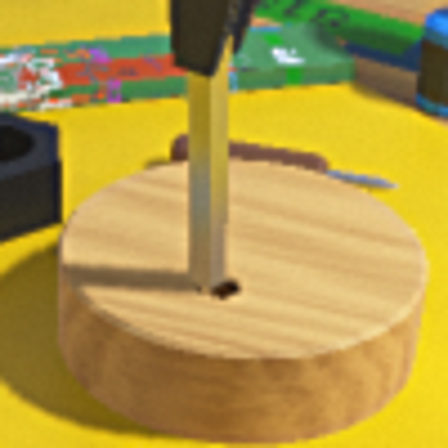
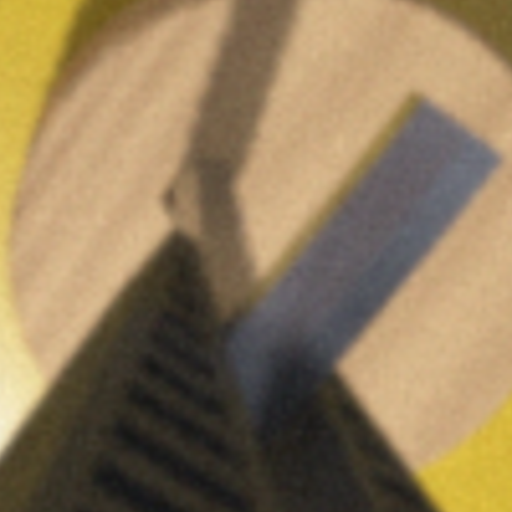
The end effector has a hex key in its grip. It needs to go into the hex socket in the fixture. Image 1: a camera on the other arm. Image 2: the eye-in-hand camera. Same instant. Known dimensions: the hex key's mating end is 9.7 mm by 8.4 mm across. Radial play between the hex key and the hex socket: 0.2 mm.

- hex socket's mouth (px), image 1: [218, 285]
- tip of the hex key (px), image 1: [206, 278]
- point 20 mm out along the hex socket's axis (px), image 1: [222, 211]
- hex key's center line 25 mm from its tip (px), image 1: [207, 187]
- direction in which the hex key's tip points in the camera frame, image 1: [0.02, 0.77, 0.64]
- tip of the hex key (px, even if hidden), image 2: [206, 185]
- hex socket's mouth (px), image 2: [196, 198]
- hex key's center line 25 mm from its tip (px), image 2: [211, 225]
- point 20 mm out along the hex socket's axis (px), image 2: [206, 238]
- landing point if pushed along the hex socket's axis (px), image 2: [205, 182]
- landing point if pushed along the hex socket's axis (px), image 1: [206, 283]
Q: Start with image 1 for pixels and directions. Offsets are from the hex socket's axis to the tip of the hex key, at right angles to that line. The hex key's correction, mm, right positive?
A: 2.8 mm
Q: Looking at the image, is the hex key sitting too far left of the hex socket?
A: Yes
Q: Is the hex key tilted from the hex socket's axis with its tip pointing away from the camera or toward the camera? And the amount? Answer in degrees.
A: 4° away
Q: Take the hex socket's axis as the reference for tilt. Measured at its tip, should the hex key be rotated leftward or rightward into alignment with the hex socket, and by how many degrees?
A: Leftward, 2°
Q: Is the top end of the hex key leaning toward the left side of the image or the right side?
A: Left side
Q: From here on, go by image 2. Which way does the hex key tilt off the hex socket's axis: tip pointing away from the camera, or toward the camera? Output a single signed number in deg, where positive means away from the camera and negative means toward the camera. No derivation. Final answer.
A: 4
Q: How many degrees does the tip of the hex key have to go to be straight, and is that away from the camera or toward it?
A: 4°, toward the camera
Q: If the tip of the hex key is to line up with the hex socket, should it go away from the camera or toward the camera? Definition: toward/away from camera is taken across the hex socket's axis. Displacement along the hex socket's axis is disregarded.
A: away
